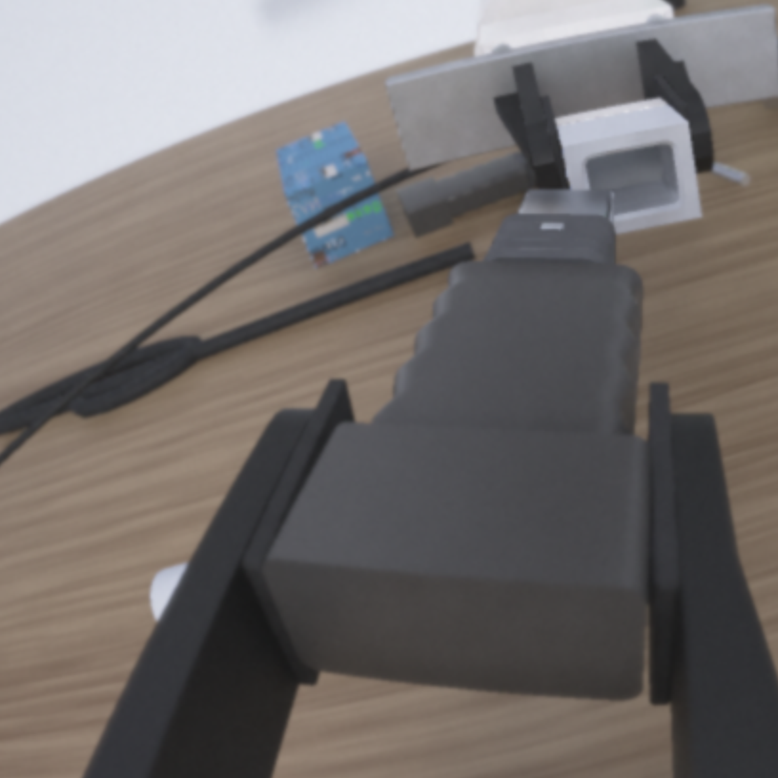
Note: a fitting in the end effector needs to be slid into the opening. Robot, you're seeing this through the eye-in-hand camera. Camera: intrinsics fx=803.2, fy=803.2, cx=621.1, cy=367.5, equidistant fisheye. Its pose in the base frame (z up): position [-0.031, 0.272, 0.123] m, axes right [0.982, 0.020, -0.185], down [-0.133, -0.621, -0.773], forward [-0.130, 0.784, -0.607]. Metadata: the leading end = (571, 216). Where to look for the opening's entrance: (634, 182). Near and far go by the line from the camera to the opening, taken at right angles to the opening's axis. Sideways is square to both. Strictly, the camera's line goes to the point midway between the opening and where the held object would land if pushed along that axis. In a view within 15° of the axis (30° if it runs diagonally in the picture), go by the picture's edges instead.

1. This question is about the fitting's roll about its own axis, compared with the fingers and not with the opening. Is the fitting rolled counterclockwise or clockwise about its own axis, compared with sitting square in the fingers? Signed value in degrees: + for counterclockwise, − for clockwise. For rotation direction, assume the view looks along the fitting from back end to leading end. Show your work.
Across its leading end, its midline runs from (530, 215) to (612, 217)
Square in the fingers, that would run from (530, 215) to (612, 217)
So it's rolled about 0°
Answer: 0
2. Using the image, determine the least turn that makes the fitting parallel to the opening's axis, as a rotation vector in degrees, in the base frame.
[-2, 1, 11]
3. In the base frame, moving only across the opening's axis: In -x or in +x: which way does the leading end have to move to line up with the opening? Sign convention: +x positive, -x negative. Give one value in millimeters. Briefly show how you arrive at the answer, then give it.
Move right ≈ 10.4 mm, along [0.97, 0.20, 0.15]
Move away from the camera ≈ 1.2 mm, along [0.18, -0.11, -0.98]
x: 10.4 × 0.97 + 1.2 × 0.18 = 10.3 mm
Answer: 10.3
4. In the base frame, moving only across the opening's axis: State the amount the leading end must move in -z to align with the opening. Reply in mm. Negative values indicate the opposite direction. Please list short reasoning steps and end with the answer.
Move right ≈ 10.4 mm, along [0.97, 0.20, 0.15]
Move away from the camera ≈ 1.2 mm, along [0.18, -0.11, -0.98]
z: 10.4 × 0.15 + 1.2 × -0.98 = 0.4 mm
Answer: -0.4
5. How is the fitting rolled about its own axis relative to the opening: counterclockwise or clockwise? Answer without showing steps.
Clockwise
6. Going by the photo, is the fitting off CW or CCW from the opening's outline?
It's off 10° CW.
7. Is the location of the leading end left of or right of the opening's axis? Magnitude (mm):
Left, 10.4 mm
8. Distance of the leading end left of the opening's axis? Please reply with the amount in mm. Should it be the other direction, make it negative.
10.4
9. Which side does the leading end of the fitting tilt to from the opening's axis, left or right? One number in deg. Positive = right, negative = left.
11
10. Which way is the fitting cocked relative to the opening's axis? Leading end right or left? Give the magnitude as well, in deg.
Right, 11°
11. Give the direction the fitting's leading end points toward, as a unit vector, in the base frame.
[0.01, 0.99, -0.11]
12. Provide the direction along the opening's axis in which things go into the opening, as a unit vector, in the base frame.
[-0.18, 0.97, -0.14]
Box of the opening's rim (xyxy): [584, 143, 682, 220]
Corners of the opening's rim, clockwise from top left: (584, 160), (672, 143), (682, 203), (596, 220)
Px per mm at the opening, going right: 6.6
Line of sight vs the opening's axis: 17°
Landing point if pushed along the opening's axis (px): (567, 201)
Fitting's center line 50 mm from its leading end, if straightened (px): (615, 390)
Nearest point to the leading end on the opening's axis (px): (642, 196)
